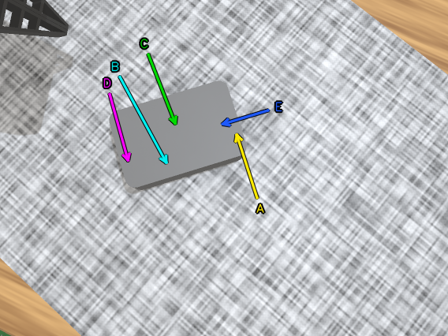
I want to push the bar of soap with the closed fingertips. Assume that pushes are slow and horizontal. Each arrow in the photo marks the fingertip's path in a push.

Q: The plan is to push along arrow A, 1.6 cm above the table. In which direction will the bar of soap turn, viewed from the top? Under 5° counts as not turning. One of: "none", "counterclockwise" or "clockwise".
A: counterclockwise
